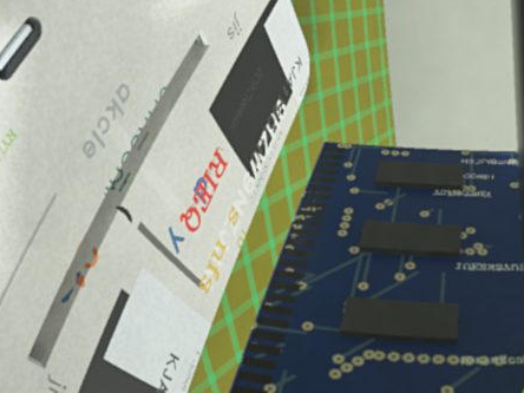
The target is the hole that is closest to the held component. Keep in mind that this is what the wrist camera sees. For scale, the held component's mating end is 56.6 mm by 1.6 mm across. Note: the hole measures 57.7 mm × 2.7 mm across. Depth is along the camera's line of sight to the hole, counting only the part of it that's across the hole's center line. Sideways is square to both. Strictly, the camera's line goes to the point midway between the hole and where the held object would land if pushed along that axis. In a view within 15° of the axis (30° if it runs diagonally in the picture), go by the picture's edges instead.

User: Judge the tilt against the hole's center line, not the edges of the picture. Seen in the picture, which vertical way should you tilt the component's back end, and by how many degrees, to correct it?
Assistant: Down, 5.7°
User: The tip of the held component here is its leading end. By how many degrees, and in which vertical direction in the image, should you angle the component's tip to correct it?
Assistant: 5.7° up
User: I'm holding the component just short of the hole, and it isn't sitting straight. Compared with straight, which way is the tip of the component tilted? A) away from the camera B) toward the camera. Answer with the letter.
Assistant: B
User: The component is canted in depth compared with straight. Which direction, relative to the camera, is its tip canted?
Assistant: Toward the camera
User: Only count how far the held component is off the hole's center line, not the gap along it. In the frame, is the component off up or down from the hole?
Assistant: down
